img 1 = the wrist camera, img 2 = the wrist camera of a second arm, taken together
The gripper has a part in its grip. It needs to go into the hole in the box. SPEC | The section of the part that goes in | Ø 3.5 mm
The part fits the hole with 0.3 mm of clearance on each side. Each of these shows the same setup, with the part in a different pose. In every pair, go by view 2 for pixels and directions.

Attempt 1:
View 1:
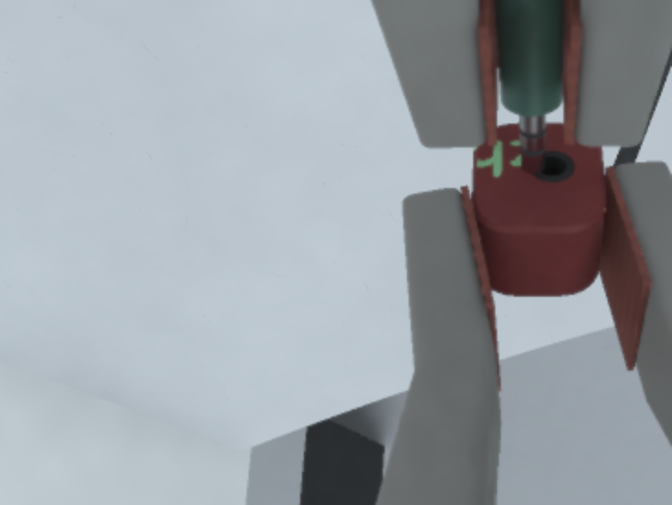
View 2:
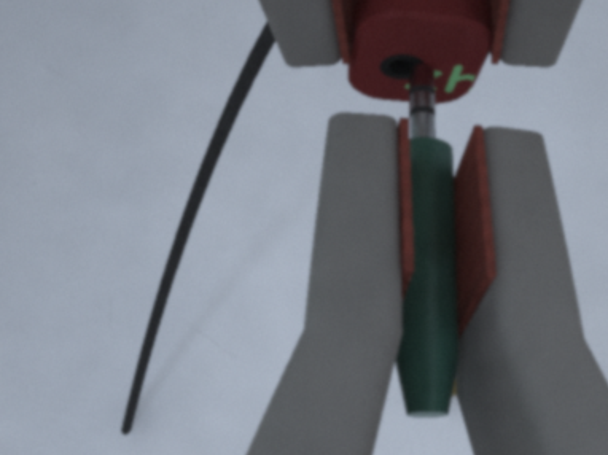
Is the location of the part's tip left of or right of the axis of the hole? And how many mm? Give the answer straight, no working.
Right, 2.6 mm
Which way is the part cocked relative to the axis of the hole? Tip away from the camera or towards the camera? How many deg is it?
Towards, 1°
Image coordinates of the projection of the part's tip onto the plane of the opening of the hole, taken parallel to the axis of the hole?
(421, 66)

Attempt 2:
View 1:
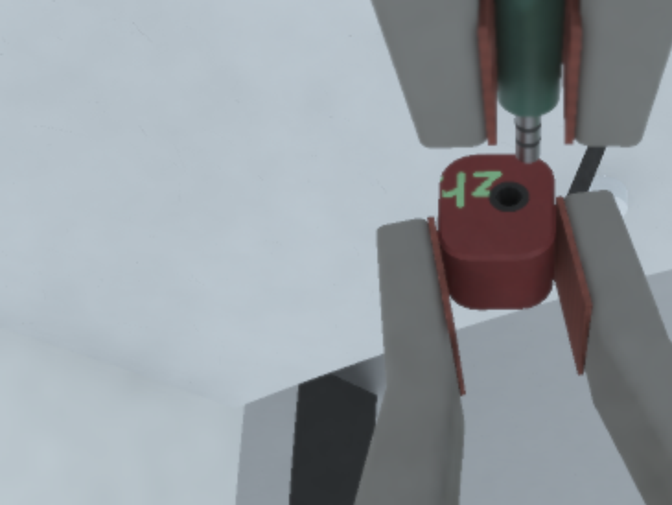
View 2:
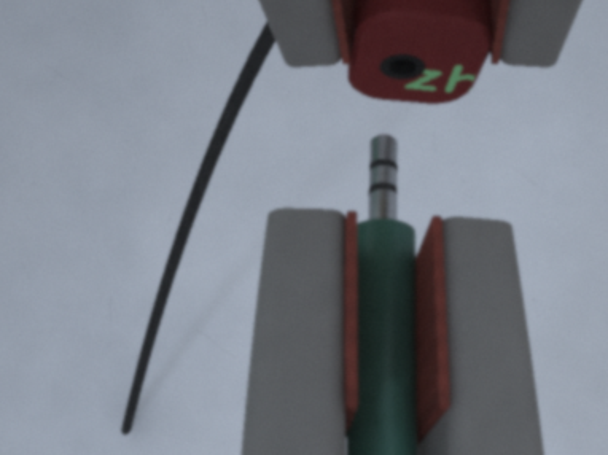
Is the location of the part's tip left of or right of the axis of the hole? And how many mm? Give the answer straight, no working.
Left, 2.4 mm
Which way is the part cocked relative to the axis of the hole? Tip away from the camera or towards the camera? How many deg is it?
Away, 4°
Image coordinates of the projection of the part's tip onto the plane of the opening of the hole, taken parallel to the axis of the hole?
(385, 50)

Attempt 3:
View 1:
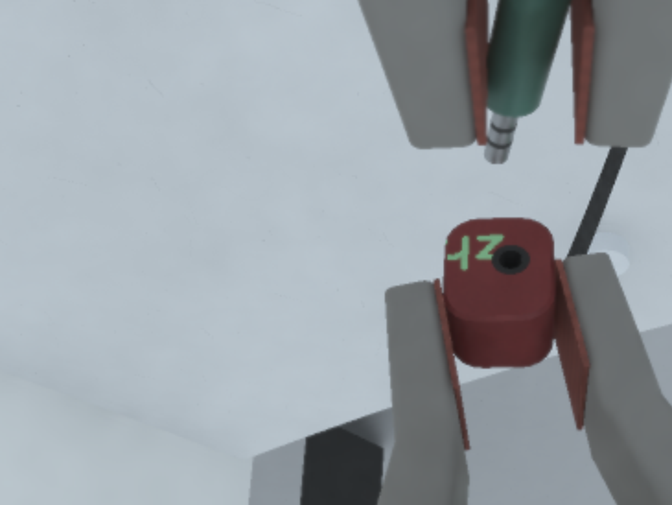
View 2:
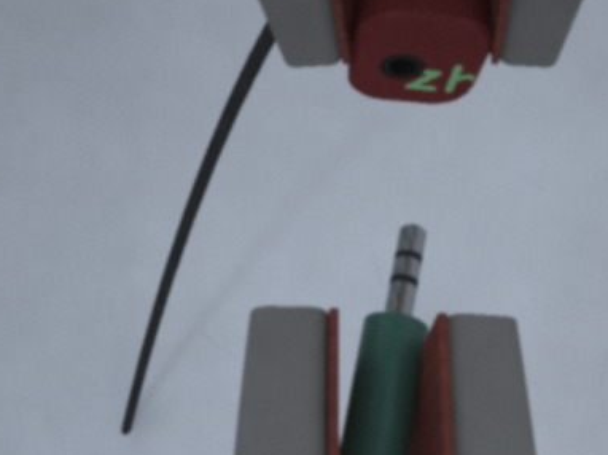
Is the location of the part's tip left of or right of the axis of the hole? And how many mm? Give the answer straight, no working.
Right, 1.6 mm
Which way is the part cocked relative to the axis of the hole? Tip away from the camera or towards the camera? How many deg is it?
Away, 8°
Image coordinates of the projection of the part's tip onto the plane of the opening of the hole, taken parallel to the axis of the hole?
(413, 65)

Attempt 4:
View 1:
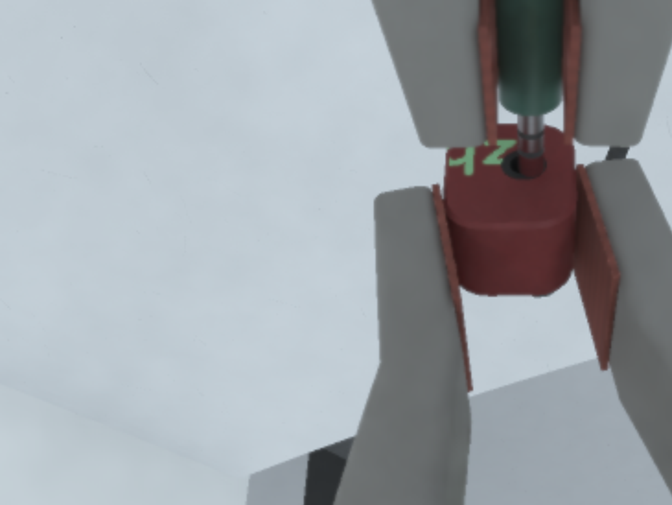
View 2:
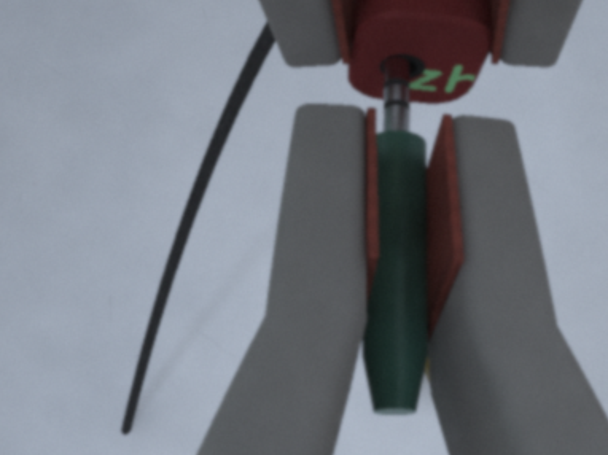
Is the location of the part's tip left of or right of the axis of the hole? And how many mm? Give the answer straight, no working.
Left, 0.8 mm
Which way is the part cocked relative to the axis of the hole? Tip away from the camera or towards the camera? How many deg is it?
0°
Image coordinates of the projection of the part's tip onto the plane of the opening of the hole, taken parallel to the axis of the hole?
(397, 60)

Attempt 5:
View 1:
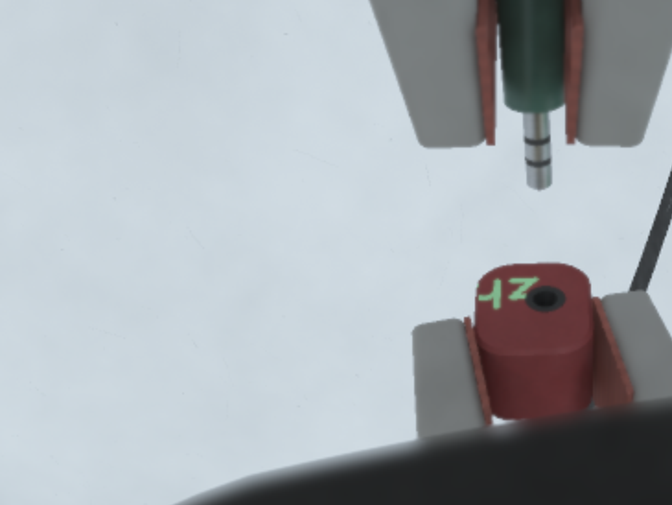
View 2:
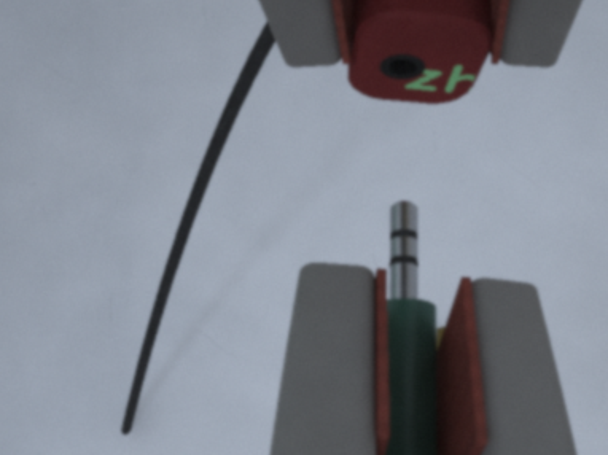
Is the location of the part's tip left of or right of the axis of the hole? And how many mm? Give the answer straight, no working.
Right, 0.3 mm
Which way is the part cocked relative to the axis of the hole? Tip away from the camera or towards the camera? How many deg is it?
0°
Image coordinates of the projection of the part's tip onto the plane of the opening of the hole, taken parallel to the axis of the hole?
(404, 58)
